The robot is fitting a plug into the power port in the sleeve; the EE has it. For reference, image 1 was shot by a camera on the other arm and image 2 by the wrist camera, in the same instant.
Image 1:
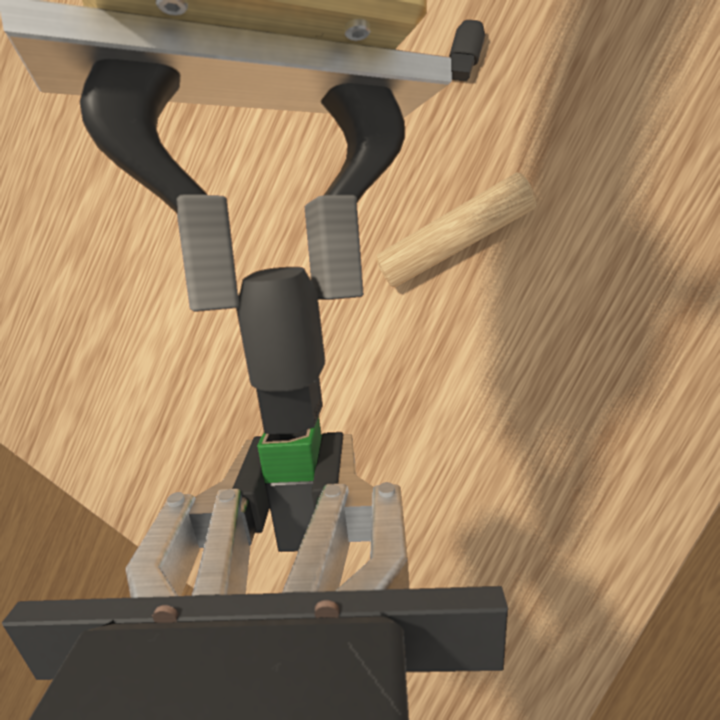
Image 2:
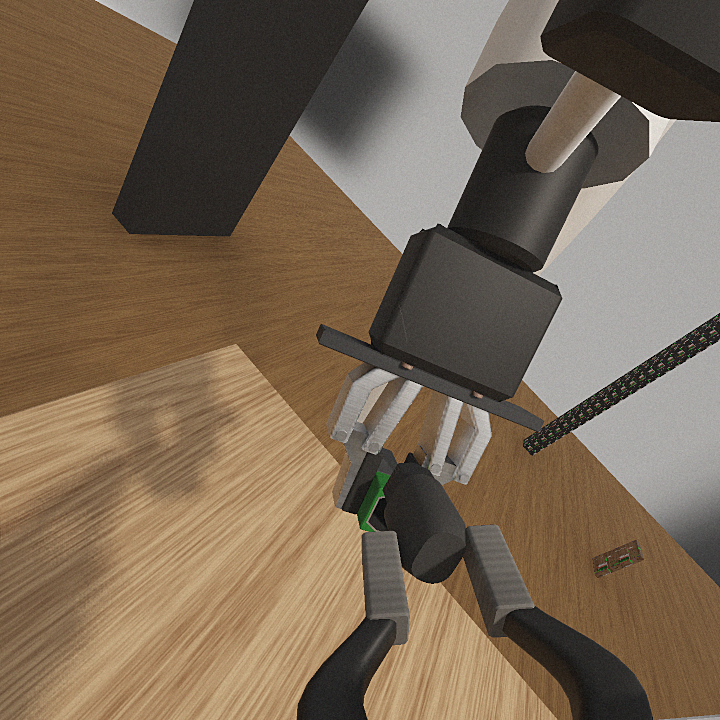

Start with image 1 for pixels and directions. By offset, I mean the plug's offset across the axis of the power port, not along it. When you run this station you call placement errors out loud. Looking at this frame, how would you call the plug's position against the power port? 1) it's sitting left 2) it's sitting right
2
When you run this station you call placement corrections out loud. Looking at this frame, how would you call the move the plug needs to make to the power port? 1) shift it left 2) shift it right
1
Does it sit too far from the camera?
No.
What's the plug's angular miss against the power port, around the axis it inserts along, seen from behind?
4.5 degrees clockwise
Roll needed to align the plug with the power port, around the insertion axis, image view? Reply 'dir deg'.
ccw 4.5
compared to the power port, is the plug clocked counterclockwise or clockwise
clockwise
